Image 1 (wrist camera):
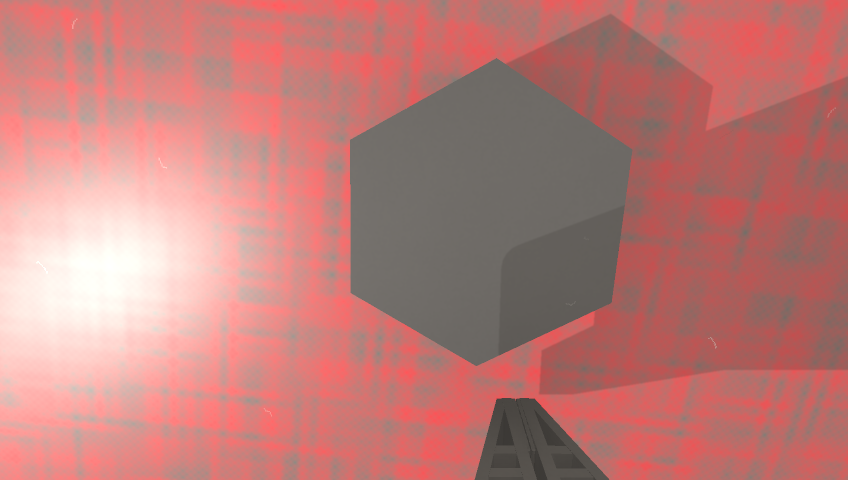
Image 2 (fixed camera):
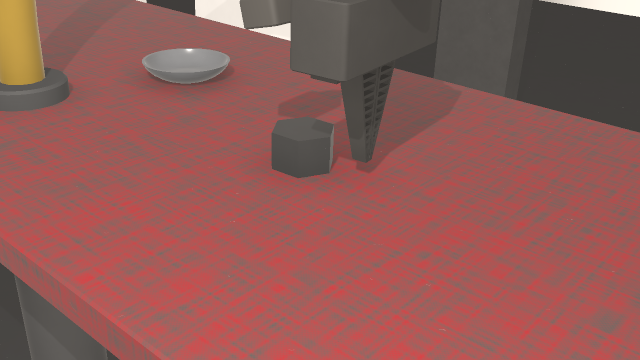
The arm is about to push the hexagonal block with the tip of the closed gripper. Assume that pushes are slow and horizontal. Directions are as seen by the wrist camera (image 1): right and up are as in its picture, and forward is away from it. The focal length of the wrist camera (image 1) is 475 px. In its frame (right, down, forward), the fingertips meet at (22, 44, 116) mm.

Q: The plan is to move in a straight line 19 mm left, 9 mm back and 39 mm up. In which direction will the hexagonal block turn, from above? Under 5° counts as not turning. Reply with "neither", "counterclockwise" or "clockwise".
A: clockwise

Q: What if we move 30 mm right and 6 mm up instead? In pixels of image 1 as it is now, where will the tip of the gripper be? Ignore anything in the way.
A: (637, 397)
